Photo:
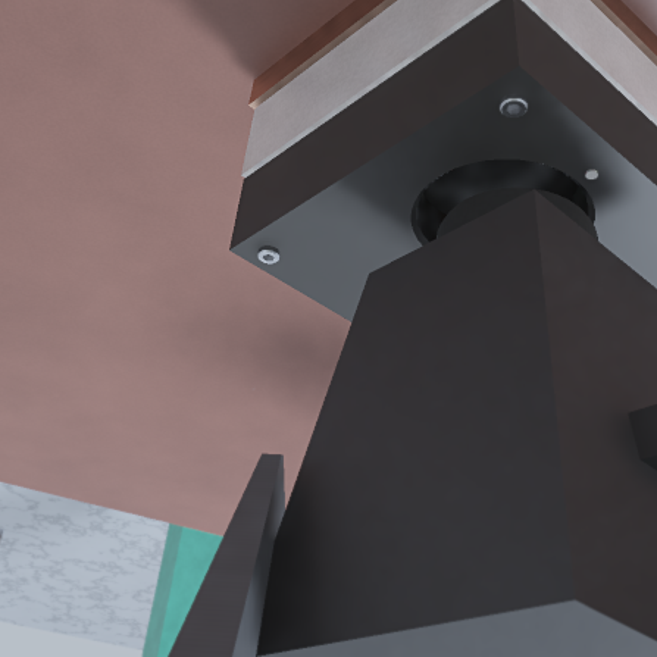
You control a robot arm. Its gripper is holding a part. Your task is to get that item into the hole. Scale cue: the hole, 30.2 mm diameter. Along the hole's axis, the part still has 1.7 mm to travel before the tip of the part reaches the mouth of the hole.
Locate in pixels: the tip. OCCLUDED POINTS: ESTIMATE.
(515, 236)
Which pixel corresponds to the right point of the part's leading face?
(592, 234)
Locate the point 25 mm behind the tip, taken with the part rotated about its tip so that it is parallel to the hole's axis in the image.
(525, 362)
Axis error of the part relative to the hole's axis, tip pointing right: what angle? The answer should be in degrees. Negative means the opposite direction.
1.9
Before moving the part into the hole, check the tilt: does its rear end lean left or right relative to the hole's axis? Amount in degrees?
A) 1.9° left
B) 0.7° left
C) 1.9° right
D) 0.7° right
A
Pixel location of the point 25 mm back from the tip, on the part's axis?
(519, 362)
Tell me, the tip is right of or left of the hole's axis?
right
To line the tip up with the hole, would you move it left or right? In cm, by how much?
0.2 cm left
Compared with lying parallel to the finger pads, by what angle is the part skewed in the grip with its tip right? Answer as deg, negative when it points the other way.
1.9
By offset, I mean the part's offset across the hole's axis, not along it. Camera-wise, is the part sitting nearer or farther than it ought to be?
farther
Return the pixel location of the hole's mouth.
(501, 220)
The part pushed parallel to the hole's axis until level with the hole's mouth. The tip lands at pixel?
(515, 228)
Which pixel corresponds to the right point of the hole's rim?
(589, 216)
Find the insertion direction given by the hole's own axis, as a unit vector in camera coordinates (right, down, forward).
[0.08, -0.71, 0.70]
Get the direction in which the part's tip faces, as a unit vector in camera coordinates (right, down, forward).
[0.11, -0.71, 0.69]
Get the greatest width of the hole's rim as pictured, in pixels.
172
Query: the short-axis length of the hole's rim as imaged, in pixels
107
